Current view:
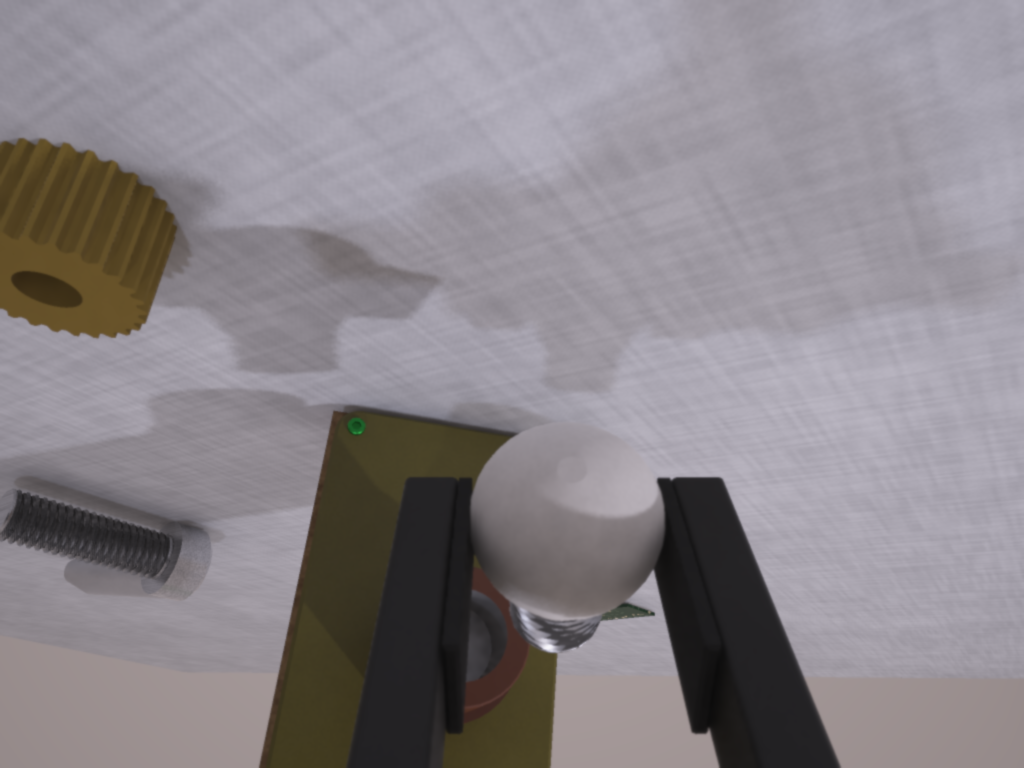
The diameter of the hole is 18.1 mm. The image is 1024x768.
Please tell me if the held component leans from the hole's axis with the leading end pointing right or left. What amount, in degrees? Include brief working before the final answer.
Leading end at [555, 608]
30 mm back along its center line: [564, 534]
If it were straight, that would be at [608, 571]
The difference has a component of 40.5 px left
At about 6.42 px/mm, that's 40.5 / 6.42 = 6.3 mm
Its back end leans asin(6.3 / 30) = 12° that way, so its leading end points right
So: 12 deg right
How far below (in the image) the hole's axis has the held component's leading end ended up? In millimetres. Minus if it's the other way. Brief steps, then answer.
Leading end at [555, 608], hole at [463, 634]
Gap along the axis ≈ 22.1 mm
Pushed straight in, it lands at [527, 628]
Its miss has a component of 7.9 px toward the top of the picture
Scale that way ≈ 5.09 px/mm
Offset = 7.9 / 5.09 = 1.6 mm
So: -1.6
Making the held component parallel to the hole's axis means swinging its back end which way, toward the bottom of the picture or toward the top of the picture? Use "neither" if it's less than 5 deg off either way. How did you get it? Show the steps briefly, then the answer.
Leading end at [555, 608]
30 mm back along its center line: [564, 534]
If it were straight, that would be at [608, 571]
The difference has a component of 36.8 px toward the top of the picture
At about 6.63 px/mm, that's 36.8 / 6.63 = 5.6 mm
Its back end leans asin(5.6 / 30) = 11° that way, so its leading end points toward the bottom of the picture
So: Down
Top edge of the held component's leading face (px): [554, 568]
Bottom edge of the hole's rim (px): [462, 681]
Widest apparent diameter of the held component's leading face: 86 px
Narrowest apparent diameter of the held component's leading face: 81 px
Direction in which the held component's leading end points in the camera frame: [0.00, 0.60, 0.80]
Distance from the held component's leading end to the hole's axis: 13.3 mm
